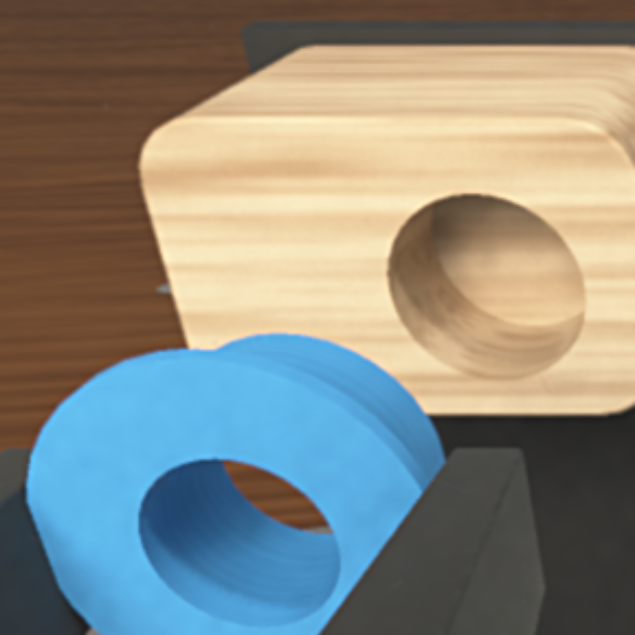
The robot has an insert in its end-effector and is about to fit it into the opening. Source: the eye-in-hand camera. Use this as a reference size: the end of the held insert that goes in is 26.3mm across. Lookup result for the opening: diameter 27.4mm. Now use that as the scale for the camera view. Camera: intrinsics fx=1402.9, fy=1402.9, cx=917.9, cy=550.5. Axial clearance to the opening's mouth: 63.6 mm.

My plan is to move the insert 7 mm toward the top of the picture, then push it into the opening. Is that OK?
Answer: Not yet. That move goes the wrong way. Move the insert 7 mm toward the bottom of the picture. Then push it straight in.
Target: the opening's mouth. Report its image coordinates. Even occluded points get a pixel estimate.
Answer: (487, 290)
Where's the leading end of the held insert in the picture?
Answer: (309, 458)
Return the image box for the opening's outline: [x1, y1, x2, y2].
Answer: [387, 194, 586, 379]
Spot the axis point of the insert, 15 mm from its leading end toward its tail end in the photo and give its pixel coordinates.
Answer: (247, 536)
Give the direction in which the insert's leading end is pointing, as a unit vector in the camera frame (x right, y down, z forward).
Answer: [0.00, -0.52, 0.86]
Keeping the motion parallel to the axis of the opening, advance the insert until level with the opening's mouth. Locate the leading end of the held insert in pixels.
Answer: (481, 244)
